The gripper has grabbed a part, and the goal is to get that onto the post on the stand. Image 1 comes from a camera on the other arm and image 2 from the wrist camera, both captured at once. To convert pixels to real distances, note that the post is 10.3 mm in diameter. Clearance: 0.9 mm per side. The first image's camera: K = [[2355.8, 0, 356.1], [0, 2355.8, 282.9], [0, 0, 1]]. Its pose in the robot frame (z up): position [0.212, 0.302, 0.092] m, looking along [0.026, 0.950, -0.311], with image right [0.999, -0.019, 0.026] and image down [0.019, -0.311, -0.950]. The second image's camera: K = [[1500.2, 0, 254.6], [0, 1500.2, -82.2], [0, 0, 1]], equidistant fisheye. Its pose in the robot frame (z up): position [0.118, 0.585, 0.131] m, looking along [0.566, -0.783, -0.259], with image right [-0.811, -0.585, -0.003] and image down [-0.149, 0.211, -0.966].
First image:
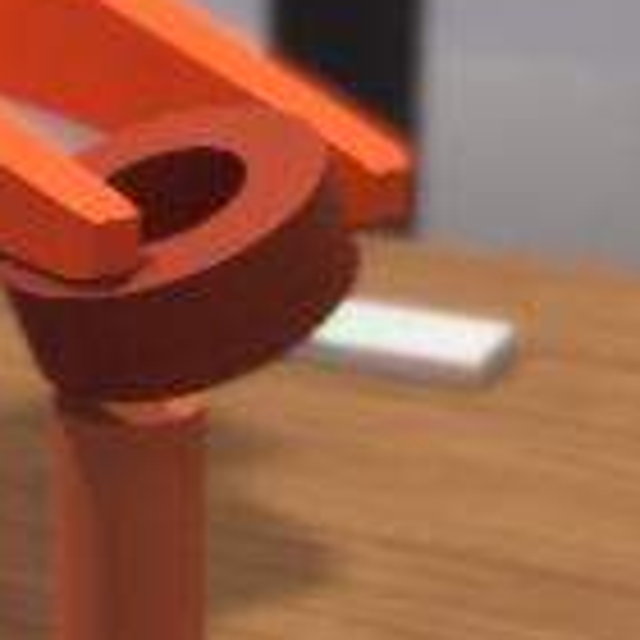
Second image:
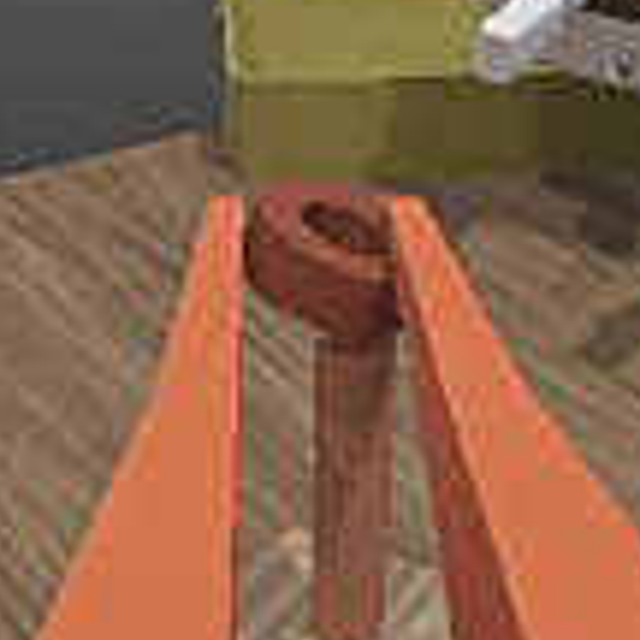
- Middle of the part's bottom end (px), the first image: (197, 302)
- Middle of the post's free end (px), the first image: (129, 396)
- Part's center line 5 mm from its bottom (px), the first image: (173, 239)
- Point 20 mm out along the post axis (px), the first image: (128, 102)
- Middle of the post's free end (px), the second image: (356, 333)
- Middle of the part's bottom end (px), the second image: (320, 286)
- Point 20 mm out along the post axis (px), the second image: (360, 187)
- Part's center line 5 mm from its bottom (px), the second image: (336, 252)
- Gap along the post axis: 6.1 mm
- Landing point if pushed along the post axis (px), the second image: (319, 329)
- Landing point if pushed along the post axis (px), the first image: (196, 389)
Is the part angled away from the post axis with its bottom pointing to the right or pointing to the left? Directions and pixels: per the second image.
Left
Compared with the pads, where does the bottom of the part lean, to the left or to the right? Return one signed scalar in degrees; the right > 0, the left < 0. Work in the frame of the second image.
-21.6
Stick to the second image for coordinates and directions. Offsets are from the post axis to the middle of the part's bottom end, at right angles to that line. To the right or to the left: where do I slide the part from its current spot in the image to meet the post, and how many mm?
To the right, 4.5 mm
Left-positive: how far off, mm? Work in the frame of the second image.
4.5 mm
